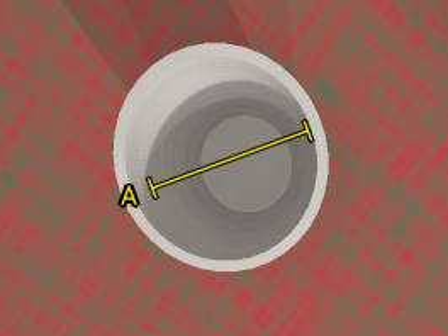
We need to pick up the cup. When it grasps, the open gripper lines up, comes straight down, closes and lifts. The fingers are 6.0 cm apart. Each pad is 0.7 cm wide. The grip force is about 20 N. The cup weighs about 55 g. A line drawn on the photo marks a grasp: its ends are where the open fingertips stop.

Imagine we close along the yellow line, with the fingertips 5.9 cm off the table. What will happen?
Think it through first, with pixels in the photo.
Open fingertips: (152, 188) and (307, 130)
Way in: a finger hits the cup at (314, 112).
Answer: A finger hits the cup on the way in.
